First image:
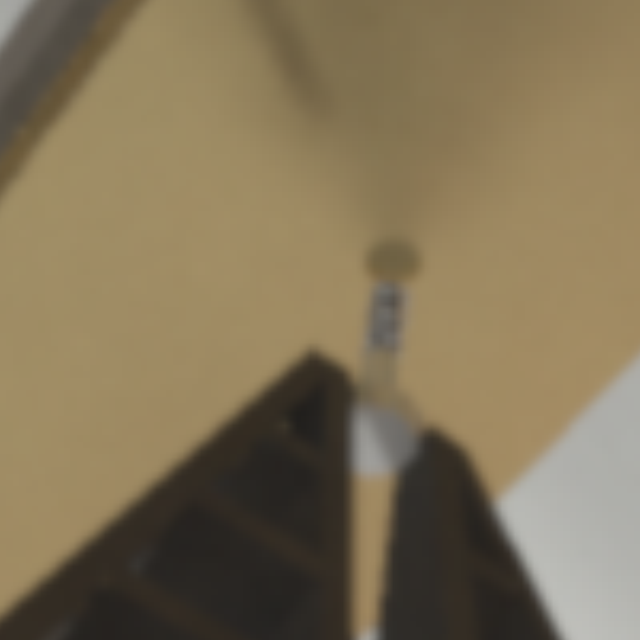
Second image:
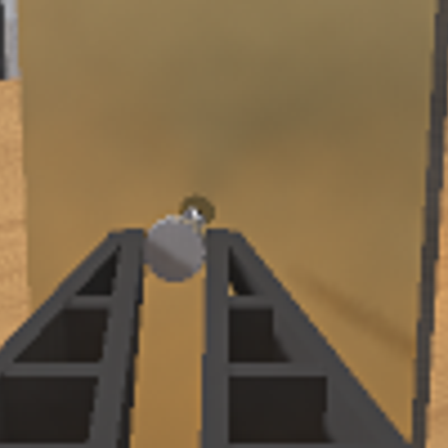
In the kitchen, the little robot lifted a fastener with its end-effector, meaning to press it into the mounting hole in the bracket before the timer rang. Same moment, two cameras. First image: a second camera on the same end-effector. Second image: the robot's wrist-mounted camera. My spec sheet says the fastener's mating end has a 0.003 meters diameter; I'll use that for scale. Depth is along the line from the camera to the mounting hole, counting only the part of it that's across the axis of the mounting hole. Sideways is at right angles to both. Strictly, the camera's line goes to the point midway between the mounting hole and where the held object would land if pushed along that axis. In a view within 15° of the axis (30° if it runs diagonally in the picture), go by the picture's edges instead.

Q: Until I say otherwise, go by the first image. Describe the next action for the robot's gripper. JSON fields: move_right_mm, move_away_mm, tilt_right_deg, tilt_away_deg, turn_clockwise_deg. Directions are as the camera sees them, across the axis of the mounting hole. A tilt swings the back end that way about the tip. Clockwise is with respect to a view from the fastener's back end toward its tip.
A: {"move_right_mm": 0.2, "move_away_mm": -0.3, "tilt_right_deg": 5, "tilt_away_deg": -6, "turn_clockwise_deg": 0}
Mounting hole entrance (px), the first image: (392, 262)
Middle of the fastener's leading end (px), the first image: (390, 293)
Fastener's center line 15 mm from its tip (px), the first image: (372, 425)
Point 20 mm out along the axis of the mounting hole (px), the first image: (393, 417)
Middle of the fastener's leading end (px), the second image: (192, 220)
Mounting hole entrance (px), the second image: (197, 213)
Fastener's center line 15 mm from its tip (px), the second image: (175, 248)
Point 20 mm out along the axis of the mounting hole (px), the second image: (172, 271)
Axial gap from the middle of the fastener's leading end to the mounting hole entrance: 3.8 mm
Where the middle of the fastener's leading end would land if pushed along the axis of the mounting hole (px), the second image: (197, 210)
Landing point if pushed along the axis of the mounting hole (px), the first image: (390, 265)
